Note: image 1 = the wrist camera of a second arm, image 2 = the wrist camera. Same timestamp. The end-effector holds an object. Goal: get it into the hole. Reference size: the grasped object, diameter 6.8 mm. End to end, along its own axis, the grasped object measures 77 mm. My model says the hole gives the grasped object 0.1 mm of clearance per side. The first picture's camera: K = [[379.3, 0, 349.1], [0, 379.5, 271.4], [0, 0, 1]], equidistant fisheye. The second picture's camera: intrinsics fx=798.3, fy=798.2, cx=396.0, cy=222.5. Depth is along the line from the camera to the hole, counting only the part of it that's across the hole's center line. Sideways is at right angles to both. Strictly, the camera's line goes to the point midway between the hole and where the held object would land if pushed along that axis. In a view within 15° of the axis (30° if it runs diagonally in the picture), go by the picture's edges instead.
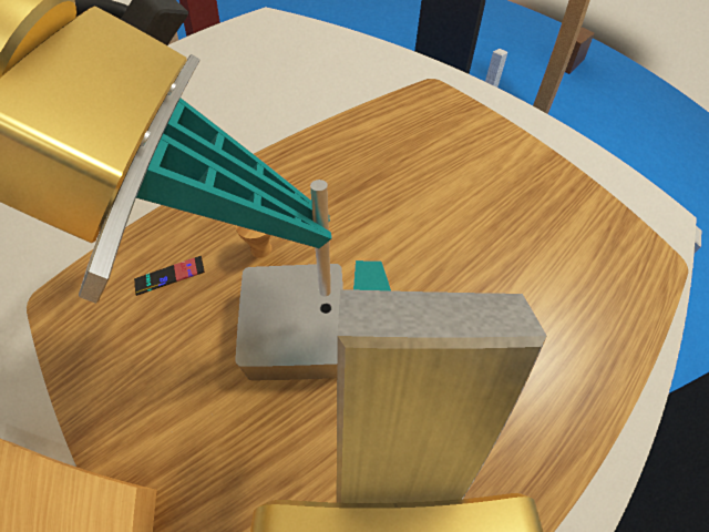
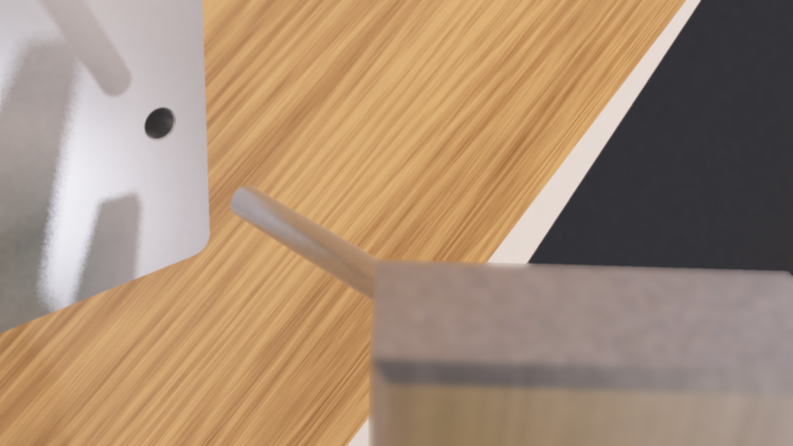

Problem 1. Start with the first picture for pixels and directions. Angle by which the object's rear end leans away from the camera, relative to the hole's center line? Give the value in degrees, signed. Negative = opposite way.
3

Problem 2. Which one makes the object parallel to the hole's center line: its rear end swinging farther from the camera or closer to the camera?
Closer
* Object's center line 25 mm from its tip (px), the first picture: (323, 263)
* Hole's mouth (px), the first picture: (325, 308)
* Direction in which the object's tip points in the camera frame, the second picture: [-0.71, -0.38, 0.59]
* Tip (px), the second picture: (244, 200)

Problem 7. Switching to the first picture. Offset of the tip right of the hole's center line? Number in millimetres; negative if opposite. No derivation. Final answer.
0

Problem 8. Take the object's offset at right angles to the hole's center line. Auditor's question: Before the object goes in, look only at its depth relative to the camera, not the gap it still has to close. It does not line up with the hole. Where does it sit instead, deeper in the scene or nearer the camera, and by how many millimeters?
Nearer the camera, 5 mm

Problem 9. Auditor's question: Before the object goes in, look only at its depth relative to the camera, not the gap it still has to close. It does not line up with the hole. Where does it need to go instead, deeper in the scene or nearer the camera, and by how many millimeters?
Deeper in the scene, 5 mm
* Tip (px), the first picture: (325, 291)
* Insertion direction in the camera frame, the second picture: [-0.71, -0.42, 0.56]

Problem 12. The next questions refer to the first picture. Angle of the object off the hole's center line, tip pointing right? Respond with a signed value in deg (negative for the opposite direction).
0
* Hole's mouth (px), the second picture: (160, 124)
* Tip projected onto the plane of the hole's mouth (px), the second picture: (162, 145)
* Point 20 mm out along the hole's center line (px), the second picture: (214, 159)
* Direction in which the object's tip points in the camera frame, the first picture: [-0.02, 0.59, 0.81]
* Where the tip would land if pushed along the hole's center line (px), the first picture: (326, 315)

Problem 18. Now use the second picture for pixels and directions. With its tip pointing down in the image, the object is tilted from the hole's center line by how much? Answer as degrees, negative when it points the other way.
2

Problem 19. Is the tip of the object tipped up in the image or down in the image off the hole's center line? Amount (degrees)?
2° down
